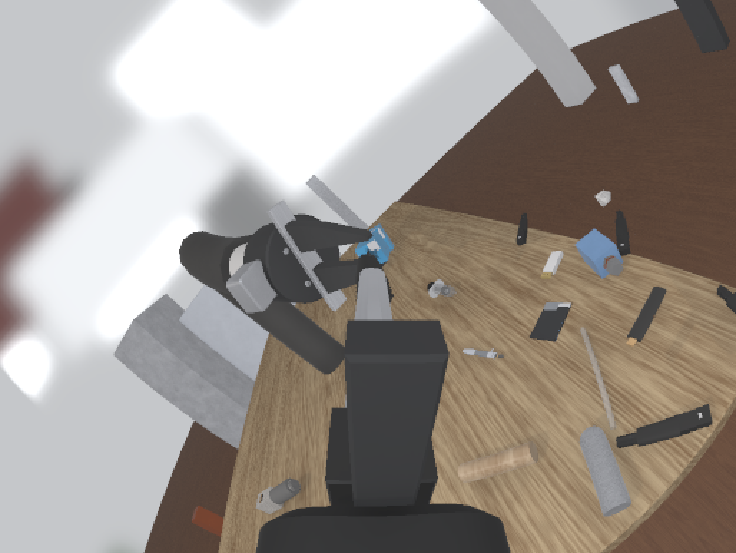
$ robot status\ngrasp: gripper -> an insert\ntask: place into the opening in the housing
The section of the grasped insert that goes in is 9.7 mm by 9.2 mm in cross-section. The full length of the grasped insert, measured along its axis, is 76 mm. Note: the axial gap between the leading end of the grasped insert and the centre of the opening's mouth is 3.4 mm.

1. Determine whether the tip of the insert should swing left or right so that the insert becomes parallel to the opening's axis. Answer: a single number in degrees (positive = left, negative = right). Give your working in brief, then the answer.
Tip at (367,257)
20 mm back along its center line: (369,265)
If it were straight, that would be at (363,271)
The difference has a component of 4.0 px right
At about 1.72 px/mm, that's 4.0 / 1.72 = 2.3 mm
Its rear end leans asin(2.3 / 20) = 7° that way, so its tip points left
Answer: -7
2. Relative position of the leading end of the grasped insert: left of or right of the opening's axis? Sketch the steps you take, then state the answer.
Tip at (367,257), opening at (371,255)
Gap along the axis ≈ 3.4 mm
Pushed straight in, it lands at (368,255)
Its miss has a component of 2.8 px left
Scale that way ≈ 1.55 px/mm
Offset = 2.8 / 1.55 = 1.8 mm
Answer: left
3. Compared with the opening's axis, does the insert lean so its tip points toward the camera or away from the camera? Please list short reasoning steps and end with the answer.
Tip at (367,257)
20 mm back along its center line: (369,265)
If it were straight, that would be at (363,271)
The difference has a component of 6.8 px toward the camera
At about 1.54 px/mm, that's 6.8 / 1.54 = 4.4 mm
Its rear end leans asin(4.4 / 20) = 13° that way, so its tip points away from the camera
Answer: away
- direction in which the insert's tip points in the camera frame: [-0.07, -0.30, 0.95]
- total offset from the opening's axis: 1.9 mm
